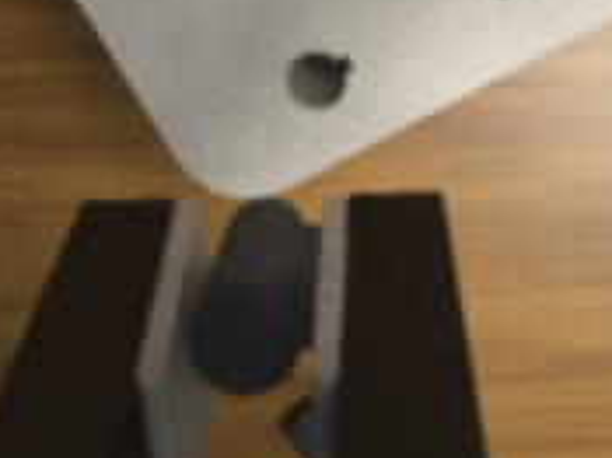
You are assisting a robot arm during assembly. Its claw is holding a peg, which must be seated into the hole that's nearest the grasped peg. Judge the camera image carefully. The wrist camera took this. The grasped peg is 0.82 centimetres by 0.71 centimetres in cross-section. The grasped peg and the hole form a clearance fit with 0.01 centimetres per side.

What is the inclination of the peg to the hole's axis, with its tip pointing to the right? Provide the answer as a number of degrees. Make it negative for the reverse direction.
-1
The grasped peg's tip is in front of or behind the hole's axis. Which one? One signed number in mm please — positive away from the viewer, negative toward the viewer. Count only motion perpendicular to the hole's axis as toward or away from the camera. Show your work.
Tip at [266, 236], hole at [316, 81]
Gap along the axis ≈ 52.1 mm
Pushed straight in, it lands at [309, 83]
Its miss has a component of 4.0 px away from the viewer
Scale that way ≈ 7.85 px/mm
Offset = 4.0 / 7.85 = 0.5 mm
So: 0.5
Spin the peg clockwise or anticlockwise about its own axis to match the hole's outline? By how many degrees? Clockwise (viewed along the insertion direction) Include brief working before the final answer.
Across its tip, its midline runs from [218, 239] to [314, 234]
Matched to the hole, that would run from [225, 260] to [308, 213]
So it's rolled about 27° clockwise
So: 27° anticlockwise
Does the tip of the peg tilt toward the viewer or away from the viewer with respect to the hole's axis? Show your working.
If it were straight, the peg would be seen about 22° from end-on
It's seen about 11° from end-on
Its back end leans 22 - 11 = 11° toward the viewer, so its tip points away from the viewer
So: Away
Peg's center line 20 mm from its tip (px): [255, 288]
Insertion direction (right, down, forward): [-0.02, -0.26, 0.97]
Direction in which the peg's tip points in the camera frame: [-0.08, -0.08, 0.99]
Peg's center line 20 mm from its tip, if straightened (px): [239, 337]
